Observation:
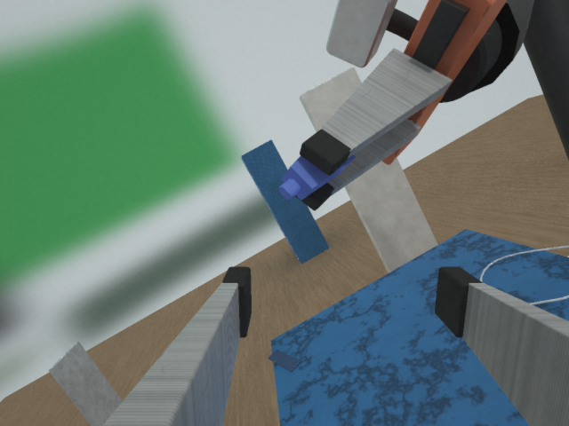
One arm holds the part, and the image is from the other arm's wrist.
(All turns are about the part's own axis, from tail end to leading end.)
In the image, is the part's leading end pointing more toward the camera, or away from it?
Toward
